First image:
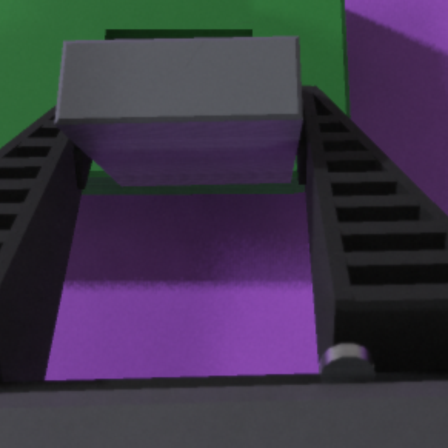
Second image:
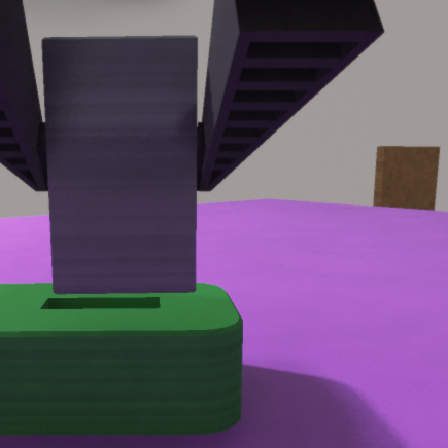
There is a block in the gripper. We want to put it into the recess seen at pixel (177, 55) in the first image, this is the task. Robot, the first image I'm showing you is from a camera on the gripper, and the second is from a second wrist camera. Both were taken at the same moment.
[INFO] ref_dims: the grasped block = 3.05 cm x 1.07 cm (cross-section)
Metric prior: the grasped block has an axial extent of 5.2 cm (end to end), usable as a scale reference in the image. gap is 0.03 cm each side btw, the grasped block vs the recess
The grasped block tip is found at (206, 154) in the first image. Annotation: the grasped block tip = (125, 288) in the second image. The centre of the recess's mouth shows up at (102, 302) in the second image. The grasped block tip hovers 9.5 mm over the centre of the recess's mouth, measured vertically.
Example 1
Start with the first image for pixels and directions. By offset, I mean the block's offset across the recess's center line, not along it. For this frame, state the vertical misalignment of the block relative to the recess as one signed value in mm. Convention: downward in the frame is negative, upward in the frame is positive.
-21.6 mm
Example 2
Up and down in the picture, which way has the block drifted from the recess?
Down
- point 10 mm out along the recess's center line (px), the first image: (172, 40)
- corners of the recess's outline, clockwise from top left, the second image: (48, 297), (159, 297), (160, 308), (39, 309)
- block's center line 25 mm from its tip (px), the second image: (123, 175)
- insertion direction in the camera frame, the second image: [0.01, 0.98, 0.18]
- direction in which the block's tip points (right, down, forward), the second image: [0.01, 0.98, 0.18]
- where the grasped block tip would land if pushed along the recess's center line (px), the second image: (126, 328)
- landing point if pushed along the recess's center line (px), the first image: (210, 163)
